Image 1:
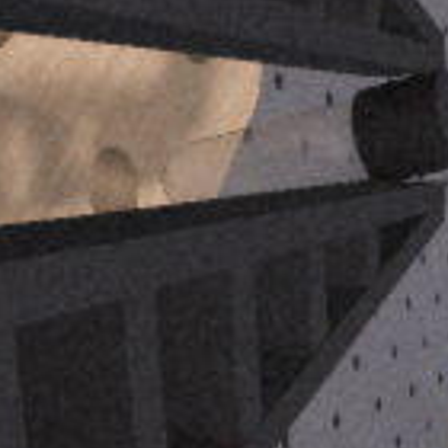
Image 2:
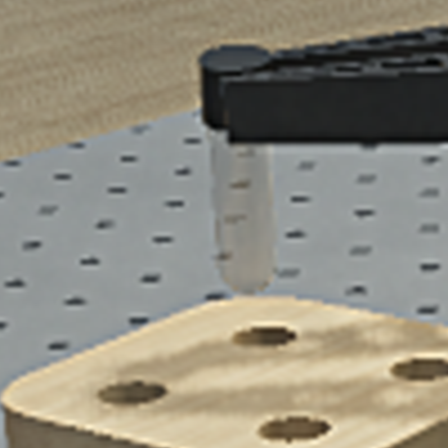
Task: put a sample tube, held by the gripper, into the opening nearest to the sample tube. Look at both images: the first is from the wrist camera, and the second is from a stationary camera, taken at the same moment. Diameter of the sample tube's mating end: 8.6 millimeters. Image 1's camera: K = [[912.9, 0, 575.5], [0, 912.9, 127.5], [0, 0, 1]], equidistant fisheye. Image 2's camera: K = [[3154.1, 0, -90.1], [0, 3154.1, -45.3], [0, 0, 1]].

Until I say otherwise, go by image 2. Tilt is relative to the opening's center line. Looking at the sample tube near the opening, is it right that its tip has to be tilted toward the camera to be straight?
Yes

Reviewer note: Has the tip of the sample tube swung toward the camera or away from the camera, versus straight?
The tip has swung 9.2° away from the camera.
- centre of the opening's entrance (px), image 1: [114, 188]
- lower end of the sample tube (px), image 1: [169, 185]
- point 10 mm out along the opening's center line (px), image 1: [180, 186]
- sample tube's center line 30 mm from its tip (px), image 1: [398, 130]
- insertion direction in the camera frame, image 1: [-0.98, 0.06, 0.18]
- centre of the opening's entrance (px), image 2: [263, 337]
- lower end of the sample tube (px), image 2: [249, 290]
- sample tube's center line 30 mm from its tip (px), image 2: [237, 99]
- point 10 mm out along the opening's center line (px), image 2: [258, 271]
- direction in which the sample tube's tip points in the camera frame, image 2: [0.09, 0.94, 0.34]
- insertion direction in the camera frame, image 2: [0.09, 0.98, 0.18]
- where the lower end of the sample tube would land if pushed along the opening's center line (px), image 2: [252, 337]
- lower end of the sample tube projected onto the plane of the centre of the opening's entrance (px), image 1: [122, 187]

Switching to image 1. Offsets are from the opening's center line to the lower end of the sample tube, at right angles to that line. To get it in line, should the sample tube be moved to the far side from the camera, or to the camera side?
To the camera side, 1.6 mm.
